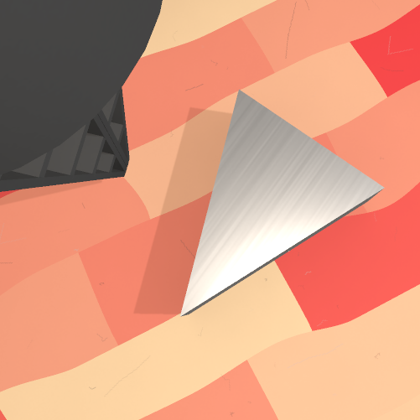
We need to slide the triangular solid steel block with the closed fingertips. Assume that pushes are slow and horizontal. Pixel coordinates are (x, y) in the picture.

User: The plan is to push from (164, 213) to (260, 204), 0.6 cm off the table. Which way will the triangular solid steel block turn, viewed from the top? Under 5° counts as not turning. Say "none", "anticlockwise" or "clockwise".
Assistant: none
